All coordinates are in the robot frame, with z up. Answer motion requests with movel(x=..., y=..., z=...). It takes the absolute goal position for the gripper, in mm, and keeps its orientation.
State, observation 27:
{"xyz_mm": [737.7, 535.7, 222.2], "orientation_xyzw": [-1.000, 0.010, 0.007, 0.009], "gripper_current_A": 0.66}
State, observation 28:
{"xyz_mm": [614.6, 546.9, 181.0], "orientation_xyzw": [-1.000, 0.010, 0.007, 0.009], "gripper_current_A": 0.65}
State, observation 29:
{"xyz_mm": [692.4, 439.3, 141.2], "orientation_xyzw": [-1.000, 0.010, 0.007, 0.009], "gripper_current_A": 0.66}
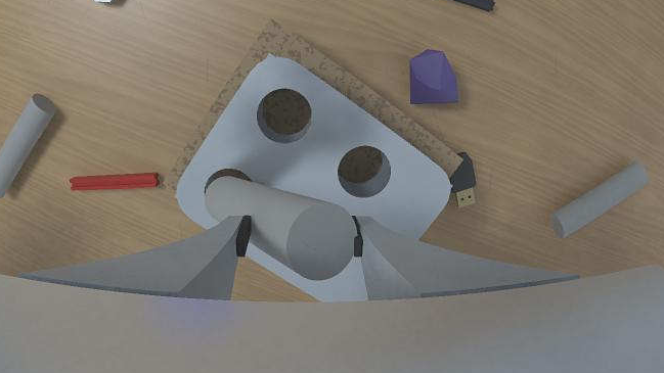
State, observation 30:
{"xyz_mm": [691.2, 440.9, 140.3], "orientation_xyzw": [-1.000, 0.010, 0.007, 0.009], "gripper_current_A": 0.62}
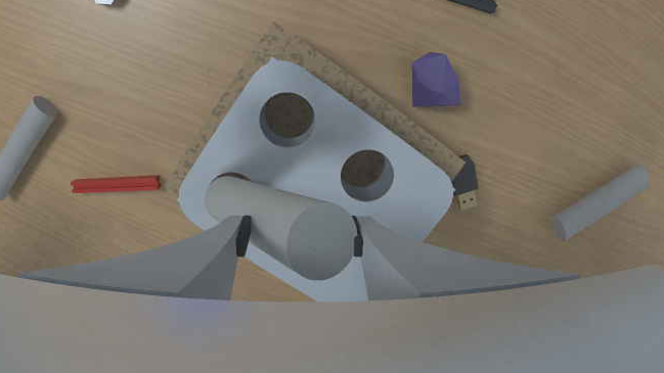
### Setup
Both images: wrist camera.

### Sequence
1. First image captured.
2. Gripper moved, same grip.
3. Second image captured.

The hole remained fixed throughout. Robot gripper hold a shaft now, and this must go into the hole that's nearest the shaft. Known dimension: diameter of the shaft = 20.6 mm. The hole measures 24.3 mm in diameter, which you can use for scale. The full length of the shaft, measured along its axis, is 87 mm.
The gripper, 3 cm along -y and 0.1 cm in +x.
movel(x=692.2, y=410.9, z=140.3)

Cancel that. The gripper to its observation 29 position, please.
movel(x=692.4, y=439.3, z=141.2)
